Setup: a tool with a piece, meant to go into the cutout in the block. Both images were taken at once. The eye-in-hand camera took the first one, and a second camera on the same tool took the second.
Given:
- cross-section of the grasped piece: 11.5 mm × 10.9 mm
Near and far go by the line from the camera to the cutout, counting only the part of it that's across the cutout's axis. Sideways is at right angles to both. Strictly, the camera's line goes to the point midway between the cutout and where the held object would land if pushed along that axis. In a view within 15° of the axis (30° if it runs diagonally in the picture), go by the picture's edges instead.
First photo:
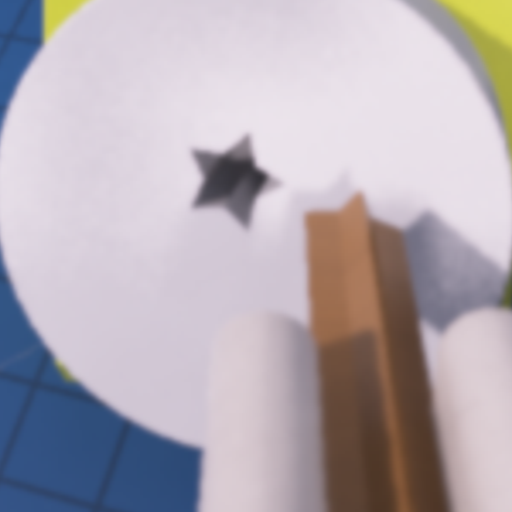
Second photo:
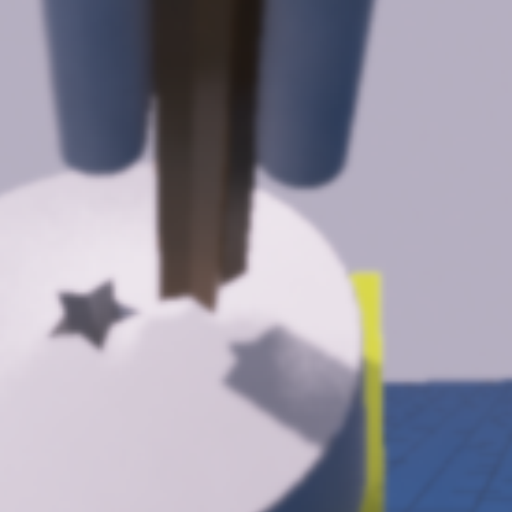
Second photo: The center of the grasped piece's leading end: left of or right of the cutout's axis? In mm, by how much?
14.0 mm right
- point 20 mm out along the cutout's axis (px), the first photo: (199, 231)
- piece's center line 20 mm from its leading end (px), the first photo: (360, 329)

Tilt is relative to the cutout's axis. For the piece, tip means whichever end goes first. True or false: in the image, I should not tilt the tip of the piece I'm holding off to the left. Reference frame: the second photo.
True

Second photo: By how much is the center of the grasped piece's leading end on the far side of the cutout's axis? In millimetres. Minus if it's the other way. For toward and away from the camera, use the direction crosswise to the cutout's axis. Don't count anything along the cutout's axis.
-6.7

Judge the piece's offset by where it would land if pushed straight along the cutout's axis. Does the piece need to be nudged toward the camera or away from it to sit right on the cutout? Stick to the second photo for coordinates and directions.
Away from it
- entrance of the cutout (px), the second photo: (91, 313)
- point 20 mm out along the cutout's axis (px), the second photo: (61, 205)
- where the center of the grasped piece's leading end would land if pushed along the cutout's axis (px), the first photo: (355, 207)
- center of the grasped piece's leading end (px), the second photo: (197, 276)
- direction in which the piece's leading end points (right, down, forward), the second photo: [0.00, 0.57, 0.82]
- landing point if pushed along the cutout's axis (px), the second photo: (206, 326)
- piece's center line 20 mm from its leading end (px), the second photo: (200, 183)

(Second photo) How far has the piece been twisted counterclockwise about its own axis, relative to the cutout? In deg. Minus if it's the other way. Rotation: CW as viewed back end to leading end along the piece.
6

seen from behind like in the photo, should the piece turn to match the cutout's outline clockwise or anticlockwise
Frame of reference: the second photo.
clockwise
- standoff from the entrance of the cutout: 9.6 mm
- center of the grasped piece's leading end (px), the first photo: (349, 232)
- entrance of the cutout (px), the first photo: (232, 181)

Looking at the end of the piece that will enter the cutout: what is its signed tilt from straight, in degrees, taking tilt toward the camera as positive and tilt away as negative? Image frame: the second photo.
-13°

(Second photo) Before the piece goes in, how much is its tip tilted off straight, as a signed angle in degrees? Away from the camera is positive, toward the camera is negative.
+13°
